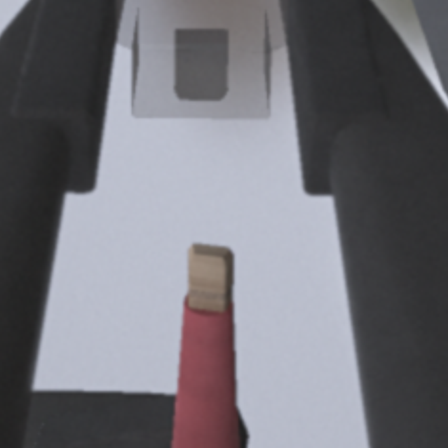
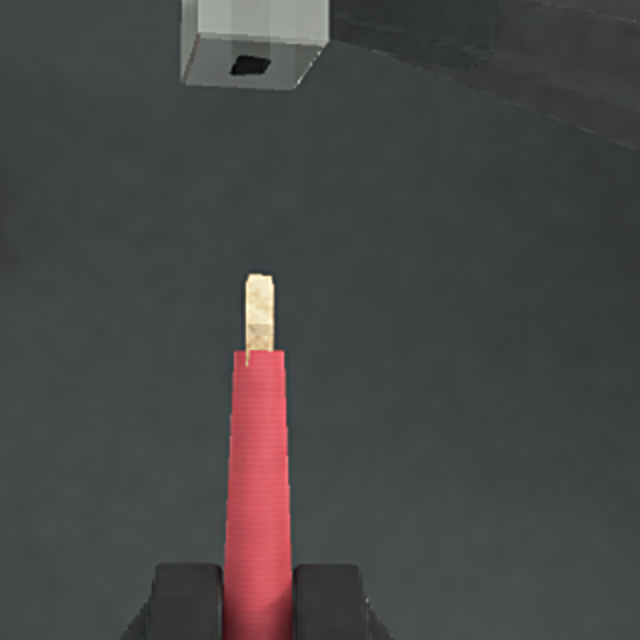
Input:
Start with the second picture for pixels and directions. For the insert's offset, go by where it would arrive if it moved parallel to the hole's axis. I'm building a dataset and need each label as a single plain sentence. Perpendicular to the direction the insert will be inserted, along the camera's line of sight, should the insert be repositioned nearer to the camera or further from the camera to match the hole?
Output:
It should be repositioned nearer to the camera.
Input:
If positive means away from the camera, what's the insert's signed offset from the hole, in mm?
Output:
+1.6 mm
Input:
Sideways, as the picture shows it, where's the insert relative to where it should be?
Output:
Too far right
